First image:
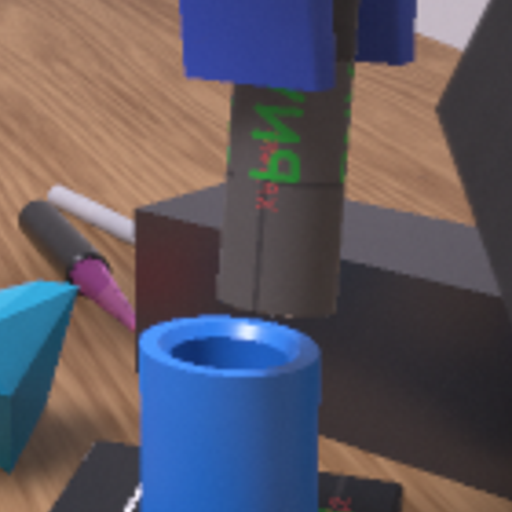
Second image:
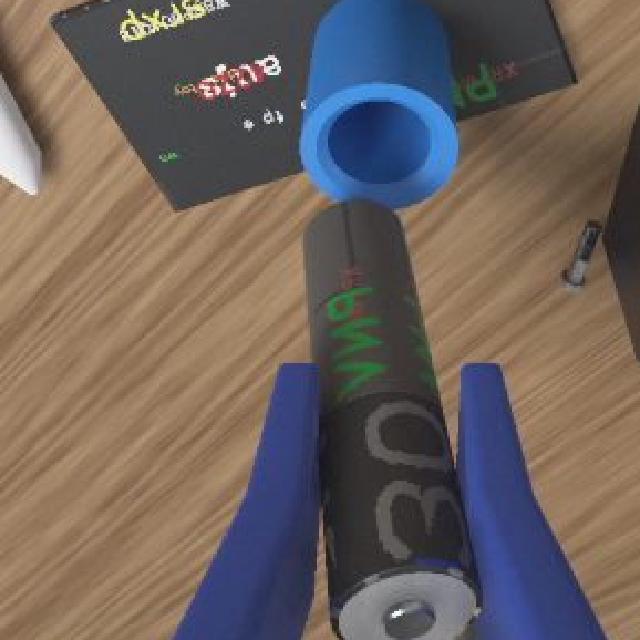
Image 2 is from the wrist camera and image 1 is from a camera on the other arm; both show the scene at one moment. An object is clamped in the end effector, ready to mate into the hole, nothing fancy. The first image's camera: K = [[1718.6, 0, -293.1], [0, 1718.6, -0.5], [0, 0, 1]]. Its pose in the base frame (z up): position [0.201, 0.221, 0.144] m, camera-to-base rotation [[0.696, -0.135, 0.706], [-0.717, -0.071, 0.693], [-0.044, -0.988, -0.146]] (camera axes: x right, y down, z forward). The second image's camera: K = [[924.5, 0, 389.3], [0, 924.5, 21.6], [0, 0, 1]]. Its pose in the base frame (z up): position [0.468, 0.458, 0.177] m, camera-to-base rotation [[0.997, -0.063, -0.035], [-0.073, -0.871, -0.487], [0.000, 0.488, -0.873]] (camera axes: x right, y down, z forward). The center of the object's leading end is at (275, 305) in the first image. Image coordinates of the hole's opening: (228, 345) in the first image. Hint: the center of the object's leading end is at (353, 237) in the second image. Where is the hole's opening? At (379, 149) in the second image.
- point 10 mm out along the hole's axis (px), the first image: (228, 288)
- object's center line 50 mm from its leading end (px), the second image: (390, 496)
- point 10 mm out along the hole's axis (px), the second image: (378, 184)
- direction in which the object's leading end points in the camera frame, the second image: [-0.13, -0.48, 0.87]
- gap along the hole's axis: 11 mm
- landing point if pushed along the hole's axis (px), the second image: (355, 198)
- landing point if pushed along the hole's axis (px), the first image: (275, 368)
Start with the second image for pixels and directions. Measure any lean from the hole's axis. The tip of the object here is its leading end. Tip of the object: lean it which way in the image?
Right
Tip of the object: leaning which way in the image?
Left
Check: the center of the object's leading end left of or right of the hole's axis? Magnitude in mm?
left, 4 mm
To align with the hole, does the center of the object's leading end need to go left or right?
right
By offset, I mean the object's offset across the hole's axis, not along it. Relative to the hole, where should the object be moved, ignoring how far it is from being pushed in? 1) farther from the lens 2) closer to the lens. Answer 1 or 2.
2
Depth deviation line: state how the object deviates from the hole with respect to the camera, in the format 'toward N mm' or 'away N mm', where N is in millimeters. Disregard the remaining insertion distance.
away 12 mm
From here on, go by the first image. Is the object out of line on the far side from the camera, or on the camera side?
On the camera side, 10 mm.
